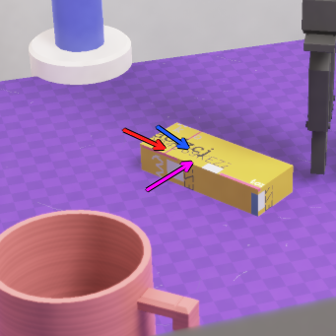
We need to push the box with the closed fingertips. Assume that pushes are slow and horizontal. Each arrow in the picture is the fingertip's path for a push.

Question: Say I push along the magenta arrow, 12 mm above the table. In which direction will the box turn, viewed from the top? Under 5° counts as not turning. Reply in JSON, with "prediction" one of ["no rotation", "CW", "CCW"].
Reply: {"prediction": "CW"}
